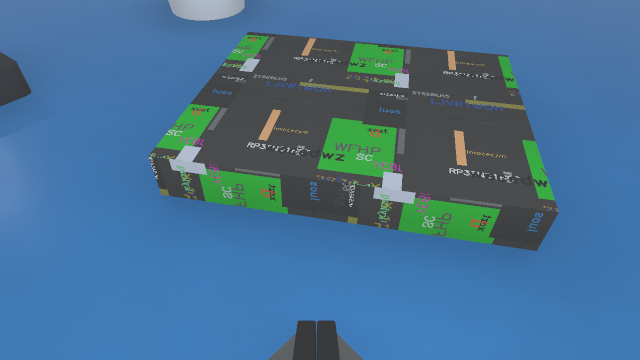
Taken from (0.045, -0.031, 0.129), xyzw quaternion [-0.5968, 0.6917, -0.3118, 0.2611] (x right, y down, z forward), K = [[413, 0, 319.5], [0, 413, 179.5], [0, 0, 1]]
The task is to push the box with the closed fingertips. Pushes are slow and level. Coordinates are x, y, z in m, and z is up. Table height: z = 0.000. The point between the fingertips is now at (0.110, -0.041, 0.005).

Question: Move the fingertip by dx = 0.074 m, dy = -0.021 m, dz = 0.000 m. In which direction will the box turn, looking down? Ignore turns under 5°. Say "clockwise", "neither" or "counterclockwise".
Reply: neither
